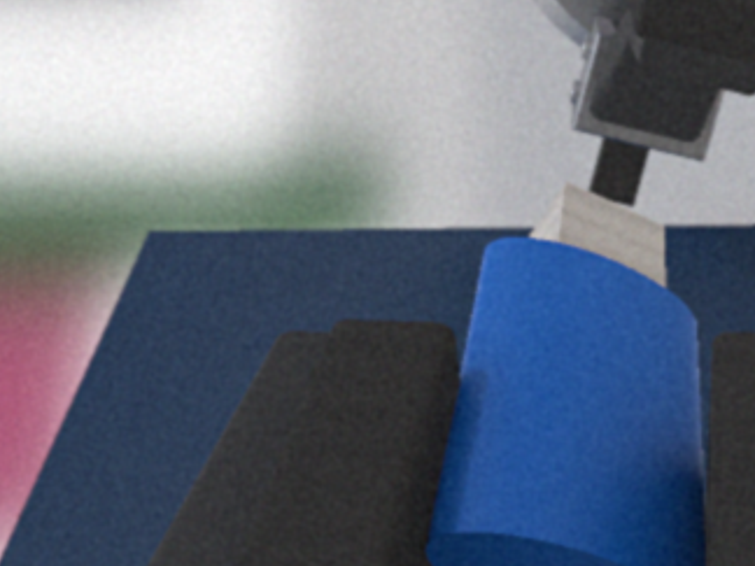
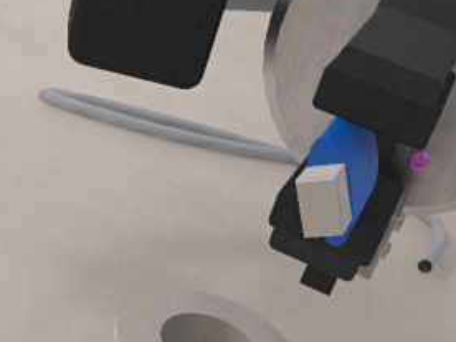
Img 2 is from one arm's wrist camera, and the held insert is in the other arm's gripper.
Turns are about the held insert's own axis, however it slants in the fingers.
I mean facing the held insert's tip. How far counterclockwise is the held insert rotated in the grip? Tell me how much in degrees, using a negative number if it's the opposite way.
29
